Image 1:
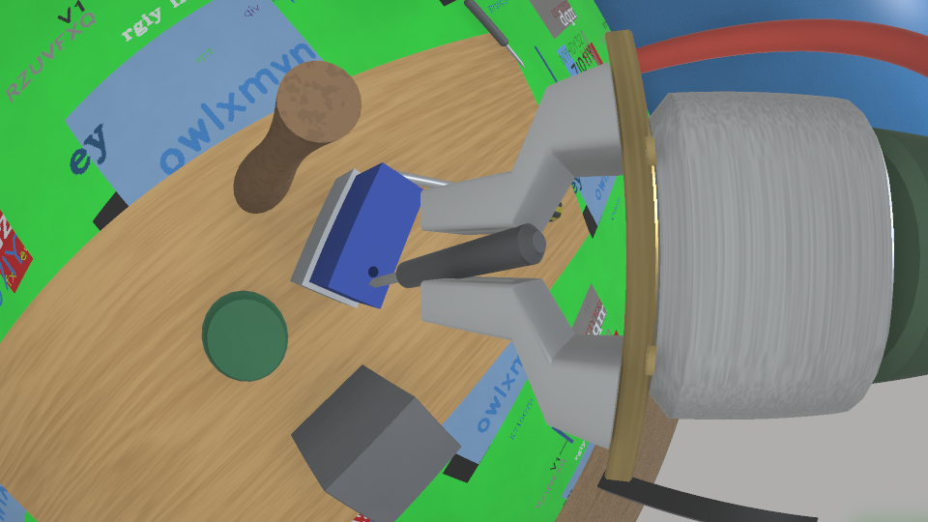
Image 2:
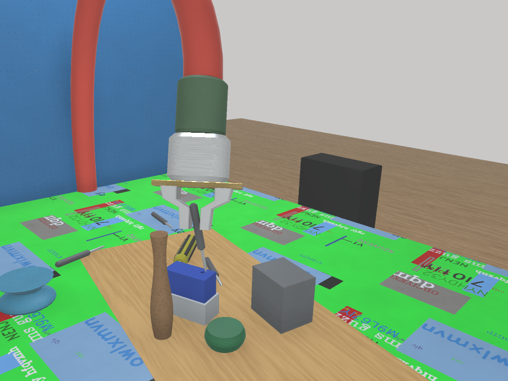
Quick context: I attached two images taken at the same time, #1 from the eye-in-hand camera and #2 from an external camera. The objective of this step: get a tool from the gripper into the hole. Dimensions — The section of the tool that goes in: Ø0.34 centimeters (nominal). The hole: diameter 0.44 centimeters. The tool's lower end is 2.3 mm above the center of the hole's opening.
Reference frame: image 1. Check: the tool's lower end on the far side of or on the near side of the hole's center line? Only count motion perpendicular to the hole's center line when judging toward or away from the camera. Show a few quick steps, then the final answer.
Image 1: tip at [369, 284], hole at [373, 271]
Image 2: tip at [206, 271], hole at [202, 272]
Let g be the gap along the axis, d the offset away from image 1's camera, and s the offset downward in image 1
s ≈ 4.7 mm
In image 1 it looks -1.0 mm out along the axis: 0.43 g + 0.9 d - 0.04 s = -1.0
In image 2 it looks 0.5 mm out along the axis: 0.88 g + 0.45 d - 0.14 s = 0.5
Solving: g = 2.4 mm, d = -2.0 mm
=> near side
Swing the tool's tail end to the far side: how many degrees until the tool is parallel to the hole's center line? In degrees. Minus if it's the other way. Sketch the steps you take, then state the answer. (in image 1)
Tip at [369, 284]
50 mm back along its center line: [452, 263]
If it were straight, that would be at [454, 297]
The difference has a component of 4.6 px to the near side
At about 3.12 px/mm, that's 4.6 / 3.12 = 1.5 mm
Its tail end leans asin(1.5 / 50) = 2° that way, so its tip points to the far side
=> 2
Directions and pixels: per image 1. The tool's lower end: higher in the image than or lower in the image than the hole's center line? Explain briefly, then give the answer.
Tip at [369, 284], hole at [373, 271]
Gap along the axis ≈ 2.3 mm
Pushed straight in, it lands at [366, 283]
Its miss has a component of 12.6 px toward the bottom of the picture
Scale that way ≈ 2.66 px/mm
Offset = 12.6 / 2.66 = 4.7 mm
=> lower
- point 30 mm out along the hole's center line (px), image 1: [415, 275]
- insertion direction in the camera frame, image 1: [-0.65, 0.00, 0.76]
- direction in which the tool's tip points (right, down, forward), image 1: [-0.63, 0.17, 0.75]
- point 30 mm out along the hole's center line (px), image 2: [202, 246]
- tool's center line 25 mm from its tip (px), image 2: [202, 250]
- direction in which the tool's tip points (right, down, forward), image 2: [0.14, 0.94, 0.30]
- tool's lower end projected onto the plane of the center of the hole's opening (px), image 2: [206, 273]
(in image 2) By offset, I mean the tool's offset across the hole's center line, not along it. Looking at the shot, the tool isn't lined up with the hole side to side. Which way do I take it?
Left
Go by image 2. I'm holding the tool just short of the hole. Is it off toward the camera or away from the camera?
It's off toward the camera.
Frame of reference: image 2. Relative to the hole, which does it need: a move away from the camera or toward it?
away
